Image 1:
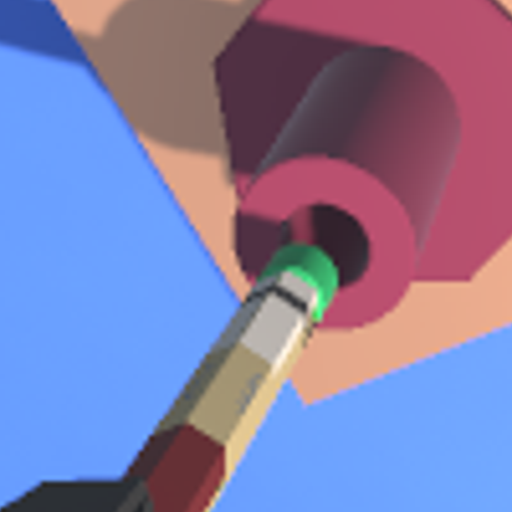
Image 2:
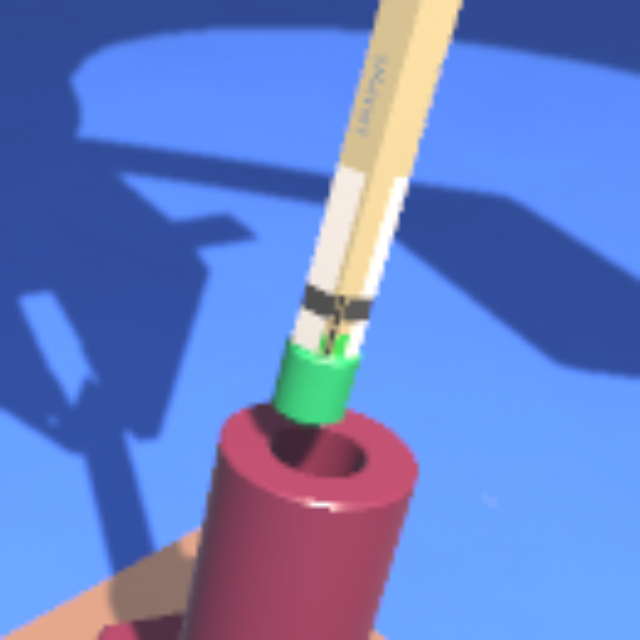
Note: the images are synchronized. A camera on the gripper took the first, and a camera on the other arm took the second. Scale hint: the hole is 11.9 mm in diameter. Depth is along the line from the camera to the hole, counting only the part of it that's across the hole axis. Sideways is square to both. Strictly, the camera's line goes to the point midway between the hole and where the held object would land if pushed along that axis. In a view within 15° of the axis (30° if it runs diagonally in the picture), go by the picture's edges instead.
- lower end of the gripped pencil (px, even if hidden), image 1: x=305, y=273
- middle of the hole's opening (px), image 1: x=323, y=247
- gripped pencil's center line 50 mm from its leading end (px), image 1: x=196, y=447
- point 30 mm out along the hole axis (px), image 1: x=274, y=350
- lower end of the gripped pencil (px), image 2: x=305, y=412
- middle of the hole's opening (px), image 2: x=317, y=449
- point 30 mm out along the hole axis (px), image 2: x=370, y=232
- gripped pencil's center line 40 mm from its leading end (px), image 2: x=392, y=101
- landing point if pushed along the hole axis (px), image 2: x=298, y=443
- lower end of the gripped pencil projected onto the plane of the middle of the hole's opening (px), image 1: x=312, y=259
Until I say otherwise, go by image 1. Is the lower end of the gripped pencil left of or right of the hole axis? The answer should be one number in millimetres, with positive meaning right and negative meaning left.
-0.7
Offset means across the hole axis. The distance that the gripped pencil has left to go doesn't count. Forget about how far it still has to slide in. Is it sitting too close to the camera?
No
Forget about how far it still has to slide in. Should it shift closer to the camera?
Yes
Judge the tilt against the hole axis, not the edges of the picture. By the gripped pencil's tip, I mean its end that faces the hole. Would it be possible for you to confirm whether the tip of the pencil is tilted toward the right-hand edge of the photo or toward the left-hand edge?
It is tilted toward the right-hand edge.
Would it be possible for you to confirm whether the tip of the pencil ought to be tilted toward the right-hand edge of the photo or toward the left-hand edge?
It ought to be tilted toward the left-hand edge.
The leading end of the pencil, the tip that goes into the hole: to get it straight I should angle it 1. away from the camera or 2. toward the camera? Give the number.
2
